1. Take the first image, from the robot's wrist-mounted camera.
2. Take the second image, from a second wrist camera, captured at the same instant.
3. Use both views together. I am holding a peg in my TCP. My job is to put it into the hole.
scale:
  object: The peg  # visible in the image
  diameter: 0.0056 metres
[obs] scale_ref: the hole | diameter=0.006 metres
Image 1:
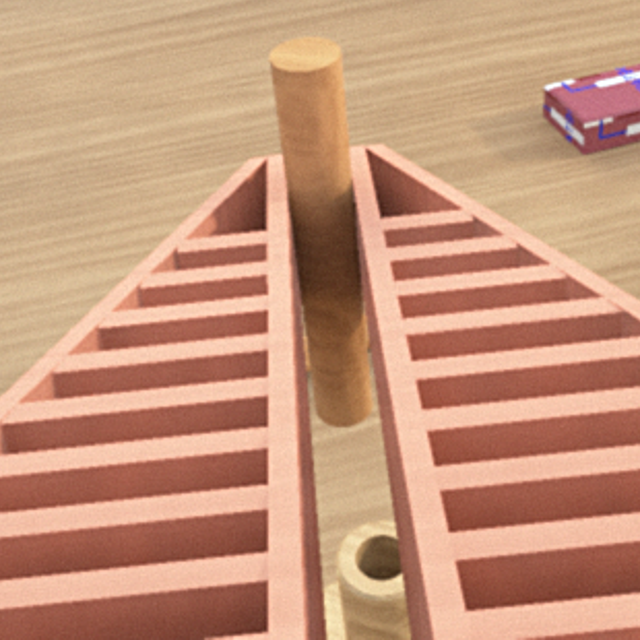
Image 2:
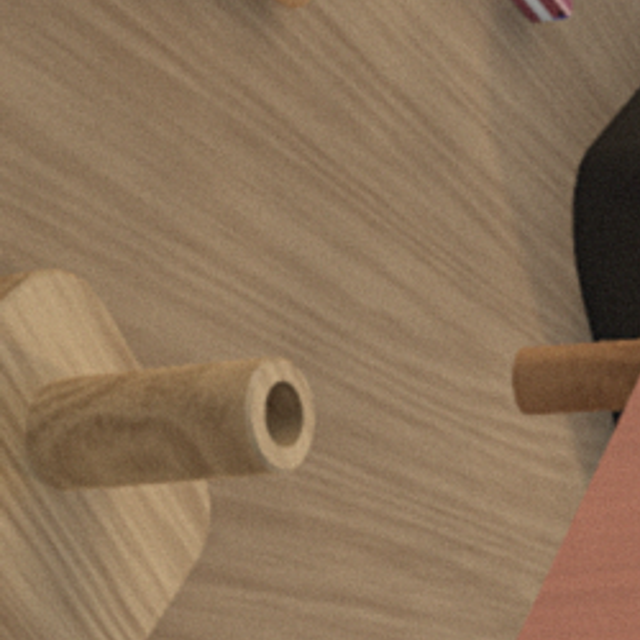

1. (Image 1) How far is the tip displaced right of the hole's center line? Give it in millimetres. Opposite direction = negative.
-2.4
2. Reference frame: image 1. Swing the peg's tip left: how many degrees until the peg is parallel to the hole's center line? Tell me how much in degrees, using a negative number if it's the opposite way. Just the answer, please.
0
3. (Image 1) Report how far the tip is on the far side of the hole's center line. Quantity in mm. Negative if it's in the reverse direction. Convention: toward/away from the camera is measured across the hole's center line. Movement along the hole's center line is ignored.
-0.2
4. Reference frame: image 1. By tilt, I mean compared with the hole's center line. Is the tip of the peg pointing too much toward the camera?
No
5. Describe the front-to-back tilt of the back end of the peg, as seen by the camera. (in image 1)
Leaning toward the camera
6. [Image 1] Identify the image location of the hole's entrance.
(382, 557)
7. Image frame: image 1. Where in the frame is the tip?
(343, 405)
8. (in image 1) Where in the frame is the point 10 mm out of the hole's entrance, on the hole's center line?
(376, 495)
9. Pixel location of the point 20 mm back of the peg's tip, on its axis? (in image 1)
(326, 246)
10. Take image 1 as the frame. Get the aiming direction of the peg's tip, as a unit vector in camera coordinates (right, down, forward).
[0.09, 0.84, 0.54]
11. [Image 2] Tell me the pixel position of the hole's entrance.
(284, 414)
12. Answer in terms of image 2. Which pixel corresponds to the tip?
(526, 381)
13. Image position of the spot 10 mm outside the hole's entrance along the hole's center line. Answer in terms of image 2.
(390, 405)
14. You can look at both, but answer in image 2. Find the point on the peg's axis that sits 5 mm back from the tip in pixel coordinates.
(583, 377)
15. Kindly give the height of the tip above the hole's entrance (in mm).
23.4
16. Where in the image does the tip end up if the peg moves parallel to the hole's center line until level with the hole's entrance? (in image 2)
(269, 404)
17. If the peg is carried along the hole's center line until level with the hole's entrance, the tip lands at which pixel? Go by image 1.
(360, 560)
